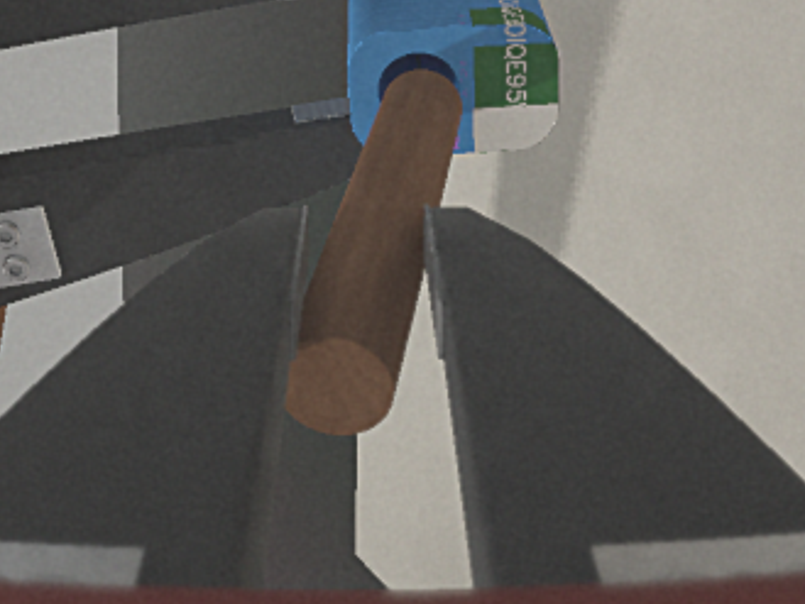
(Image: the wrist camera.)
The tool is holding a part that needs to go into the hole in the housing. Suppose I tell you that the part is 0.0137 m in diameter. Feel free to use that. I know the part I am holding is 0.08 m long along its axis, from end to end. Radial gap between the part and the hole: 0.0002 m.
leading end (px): [422, 107]
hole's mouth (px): [418, 89]
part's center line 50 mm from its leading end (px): [376, 253]
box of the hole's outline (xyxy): [377, 52, 458, 125]
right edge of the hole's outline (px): [458, 85]
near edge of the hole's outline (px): [414, 52]
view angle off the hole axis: 26 degrees
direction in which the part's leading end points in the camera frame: [0.18, -0.46, 0.87]
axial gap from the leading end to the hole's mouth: 3.9 mm
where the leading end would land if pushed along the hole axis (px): [421, 97]

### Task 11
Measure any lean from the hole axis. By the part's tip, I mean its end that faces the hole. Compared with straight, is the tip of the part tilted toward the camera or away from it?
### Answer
The tip is tilted 4° away from the camera.

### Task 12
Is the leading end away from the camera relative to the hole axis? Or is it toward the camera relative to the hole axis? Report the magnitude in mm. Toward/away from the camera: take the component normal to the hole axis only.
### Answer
away, 1.5 mm

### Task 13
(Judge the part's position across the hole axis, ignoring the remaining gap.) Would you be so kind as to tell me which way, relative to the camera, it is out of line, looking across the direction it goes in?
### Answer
Away from the camera
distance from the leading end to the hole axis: 1.6 mm
